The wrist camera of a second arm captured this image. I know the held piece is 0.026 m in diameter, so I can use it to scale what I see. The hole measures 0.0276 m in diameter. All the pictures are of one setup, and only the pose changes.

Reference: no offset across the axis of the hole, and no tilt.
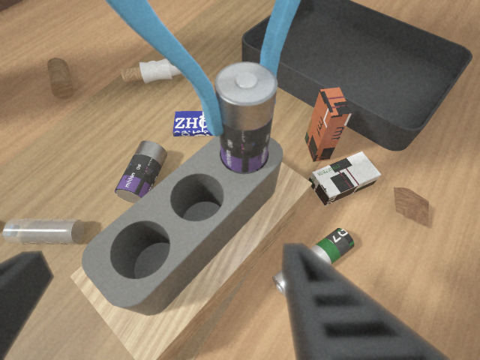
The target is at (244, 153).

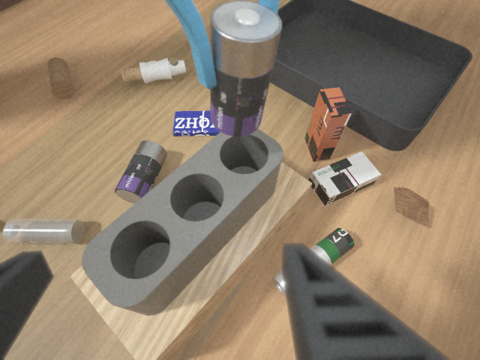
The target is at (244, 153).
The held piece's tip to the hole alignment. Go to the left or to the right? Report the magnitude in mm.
4.5 mm right
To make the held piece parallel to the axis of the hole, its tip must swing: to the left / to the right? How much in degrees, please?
4.9° right
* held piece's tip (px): (236, 117)
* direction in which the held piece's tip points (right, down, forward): [-0.09, 0.51, 0.85]

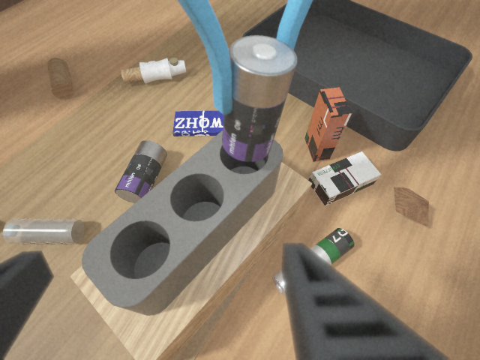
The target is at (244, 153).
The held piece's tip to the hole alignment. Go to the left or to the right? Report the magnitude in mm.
1.3 mm left
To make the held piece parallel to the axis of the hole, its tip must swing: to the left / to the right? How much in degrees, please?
5.8° right
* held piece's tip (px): (246, 142)
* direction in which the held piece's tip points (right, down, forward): [-0.11, 0.56, 0.82]

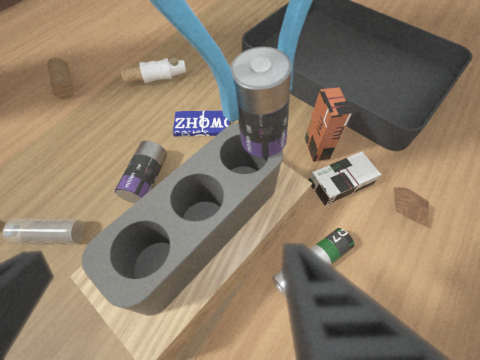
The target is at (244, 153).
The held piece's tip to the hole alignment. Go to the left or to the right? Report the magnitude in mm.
10.6 mm left
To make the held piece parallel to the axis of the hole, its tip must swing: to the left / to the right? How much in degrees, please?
6.0° left
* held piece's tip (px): (264, 138)
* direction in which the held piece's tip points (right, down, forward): [0.10, 0.48, 0.87]

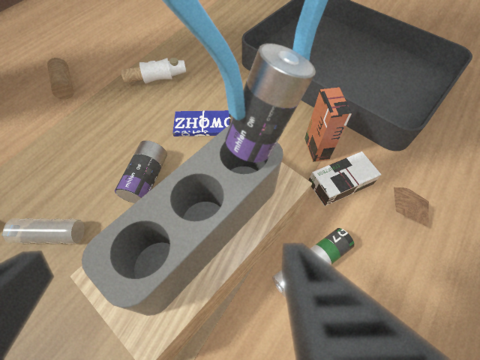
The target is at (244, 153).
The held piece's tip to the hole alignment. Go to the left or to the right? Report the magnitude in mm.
2.0 mm left
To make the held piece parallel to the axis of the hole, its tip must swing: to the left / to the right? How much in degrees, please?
17.6° right
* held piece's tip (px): (248, 145)
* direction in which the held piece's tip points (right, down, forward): [-0.31, 0.63, 0.71]
